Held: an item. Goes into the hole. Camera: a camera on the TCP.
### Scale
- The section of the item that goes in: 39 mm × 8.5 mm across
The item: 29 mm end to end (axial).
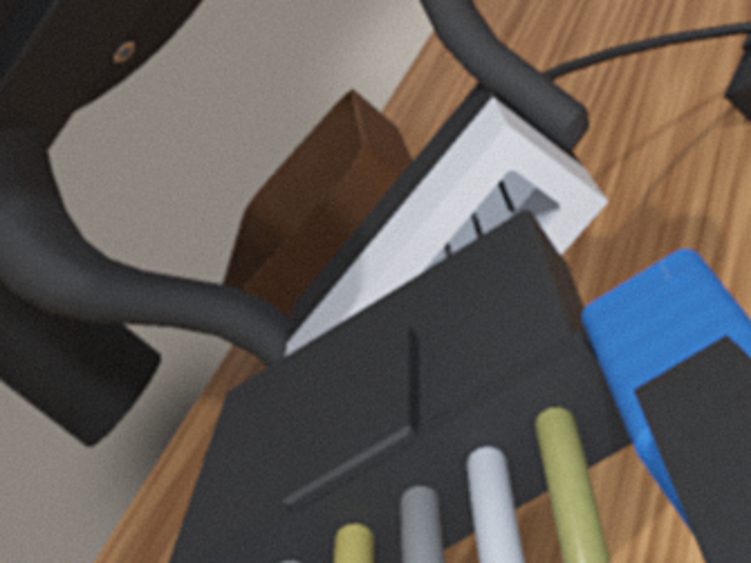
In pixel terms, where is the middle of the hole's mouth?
[440, 299]
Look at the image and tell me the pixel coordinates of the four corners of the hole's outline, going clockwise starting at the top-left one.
[511, 167], [564, 207], [375, 422], [322, 387]
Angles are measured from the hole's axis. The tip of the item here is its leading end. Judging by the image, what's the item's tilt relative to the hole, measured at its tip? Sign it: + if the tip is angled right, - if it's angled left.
3°
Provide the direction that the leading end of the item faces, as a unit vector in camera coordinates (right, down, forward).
[0.02, -0.22, 0.98]
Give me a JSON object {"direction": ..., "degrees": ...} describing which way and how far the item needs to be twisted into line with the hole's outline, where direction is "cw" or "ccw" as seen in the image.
{"direction": "ccw", "degrees": 18}
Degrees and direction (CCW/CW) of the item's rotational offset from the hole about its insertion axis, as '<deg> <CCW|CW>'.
18 CW
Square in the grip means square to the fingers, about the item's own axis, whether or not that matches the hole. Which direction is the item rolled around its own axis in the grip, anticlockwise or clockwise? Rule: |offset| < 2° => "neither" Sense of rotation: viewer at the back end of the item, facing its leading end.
neither
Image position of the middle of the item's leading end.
[393, 332]
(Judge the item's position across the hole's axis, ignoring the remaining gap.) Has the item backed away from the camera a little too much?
No
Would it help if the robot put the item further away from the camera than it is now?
Yes
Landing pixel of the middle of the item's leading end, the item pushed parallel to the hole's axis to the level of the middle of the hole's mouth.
[387, 245]
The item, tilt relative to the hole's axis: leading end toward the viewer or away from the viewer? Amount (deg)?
Away, 2°
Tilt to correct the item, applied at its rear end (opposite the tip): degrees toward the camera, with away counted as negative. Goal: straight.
-2°
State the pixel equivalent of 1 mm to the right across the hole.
7.6
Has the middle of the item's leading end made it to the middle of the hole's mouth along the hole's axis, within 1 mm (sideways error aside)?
No
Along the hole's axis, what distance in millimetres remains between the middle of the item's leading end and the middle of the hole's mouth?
21.5 mm
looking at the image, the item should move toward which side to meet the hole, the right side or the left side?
the right side
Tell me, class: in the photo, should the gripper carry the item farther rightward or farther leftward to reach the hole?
It should carry it farther rightward.
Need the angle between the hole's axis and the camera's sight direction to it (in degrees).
29°
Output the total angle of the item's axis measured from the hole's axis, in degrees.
4°
